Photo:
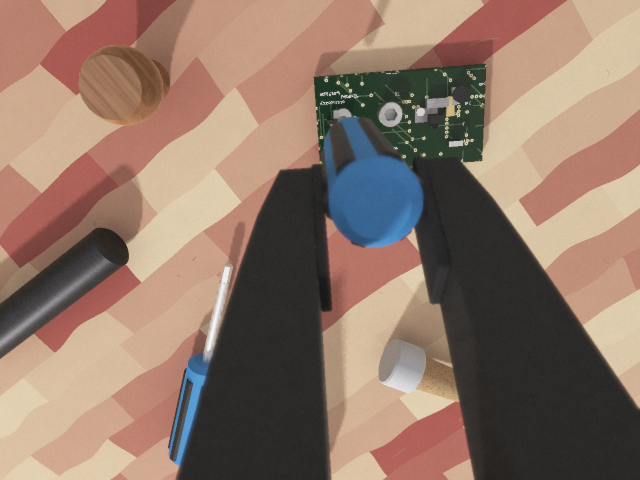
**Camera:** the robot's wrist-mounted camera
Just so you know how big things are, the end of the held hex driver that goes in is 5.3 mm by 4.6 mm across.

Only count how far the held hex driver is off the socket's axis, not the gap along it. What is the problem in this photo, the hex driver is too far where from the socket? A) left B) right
A
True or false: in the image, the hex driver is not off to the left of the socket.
False
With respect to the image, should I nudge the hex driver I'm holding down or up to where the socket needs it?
up
